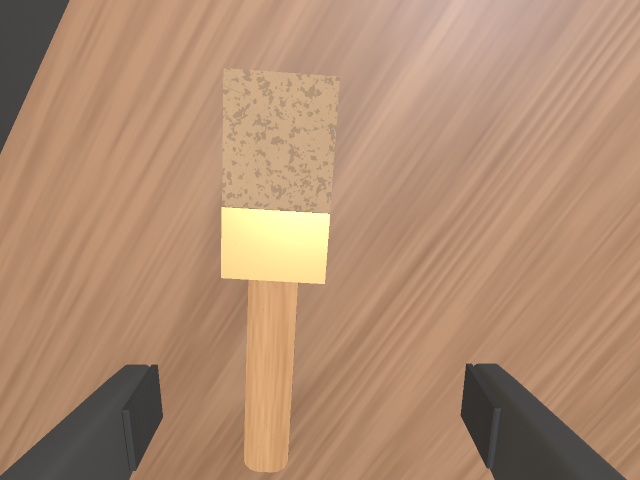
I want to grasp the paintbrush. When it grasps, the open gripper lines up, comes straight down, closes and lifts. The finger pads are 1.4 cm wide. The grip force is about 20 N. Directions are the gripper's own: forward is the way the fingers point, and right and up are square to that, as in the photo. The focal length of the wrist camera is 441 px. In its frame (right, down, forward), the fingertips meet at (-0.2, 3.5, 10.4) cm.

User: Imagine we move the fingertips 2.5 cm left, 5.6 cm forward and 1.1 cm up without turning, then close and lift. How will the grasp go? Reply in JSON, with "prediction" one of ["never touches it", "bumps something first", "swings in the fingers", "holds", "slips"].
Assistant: {"prediction": "never touches it"}

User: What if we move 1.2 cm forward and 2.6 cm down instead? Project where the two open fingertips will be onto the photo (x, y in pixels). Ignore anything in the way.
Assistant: (184, 447) and (439, 445)

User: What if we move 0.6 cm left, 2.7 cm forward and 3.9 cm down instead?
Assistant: (181, 448) and (404, 447)

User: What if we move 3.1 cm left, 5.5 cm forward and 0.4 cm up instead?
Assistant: (124, 288) and (326, 288)
